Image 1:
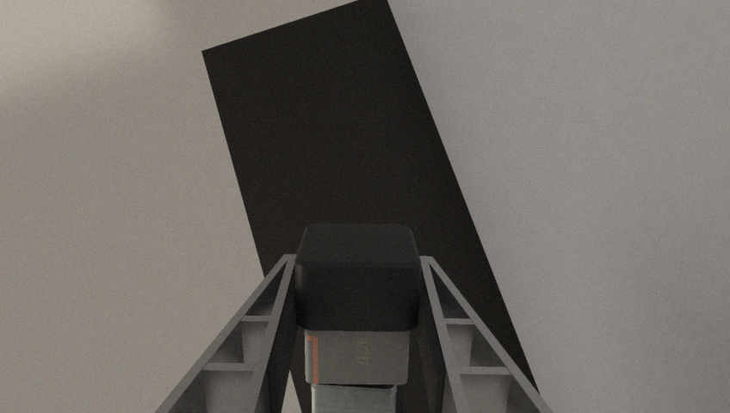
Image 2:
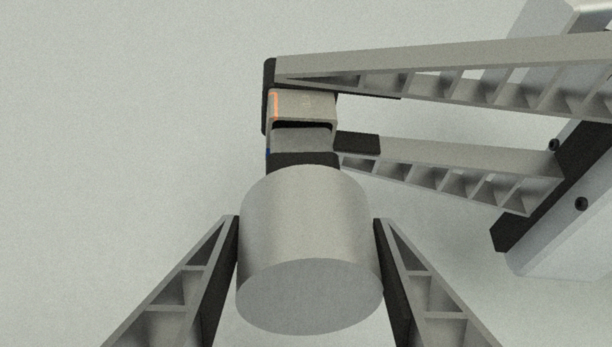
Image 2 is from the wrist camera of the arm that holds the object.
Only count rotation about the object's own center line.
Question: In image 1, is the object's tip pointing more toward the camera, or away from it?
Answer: toward
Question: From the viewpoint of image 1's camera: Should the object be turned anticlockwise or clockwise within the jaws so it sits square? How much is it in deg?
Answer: clockwise, 1.6°
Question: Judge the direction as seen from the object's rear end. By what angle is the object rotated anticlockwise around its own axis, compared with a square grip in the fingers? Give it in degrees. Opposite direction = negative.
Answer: -1.6
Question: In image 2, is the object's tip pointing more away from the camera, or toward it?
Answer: away
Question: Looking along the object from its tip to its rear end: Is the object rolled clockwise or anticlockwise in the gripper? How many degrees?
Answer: anticlockwise, 1.6°
